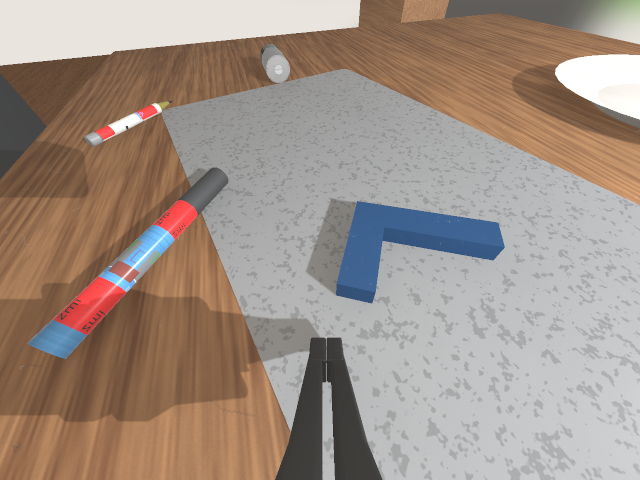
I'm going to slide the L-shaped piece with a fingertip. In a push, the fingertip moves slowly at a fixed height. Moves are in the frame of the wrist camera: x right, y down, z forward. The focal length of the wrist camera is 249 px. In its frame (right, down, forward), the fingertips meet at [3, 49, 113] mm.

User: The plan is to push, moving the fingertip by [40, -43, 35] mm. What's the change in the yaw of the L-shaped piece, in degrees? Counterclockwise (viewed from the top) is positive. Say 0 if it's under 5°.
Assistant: 0

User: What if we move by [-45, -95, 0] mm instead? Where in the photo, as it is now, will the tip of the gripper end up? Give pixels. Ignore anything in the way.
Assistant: [228, 137]

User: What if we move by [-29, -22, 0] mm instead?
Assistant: [261, 298]
